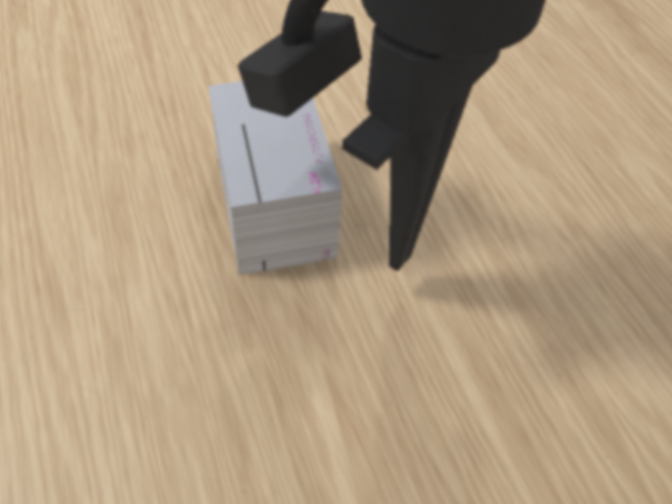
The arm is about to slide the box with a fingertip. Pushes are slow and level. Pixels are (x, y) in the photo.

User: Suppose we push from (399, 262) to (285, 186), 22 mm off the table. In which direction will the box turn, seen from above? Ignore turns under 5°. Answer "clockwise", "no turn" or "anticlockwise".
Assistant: clockwise
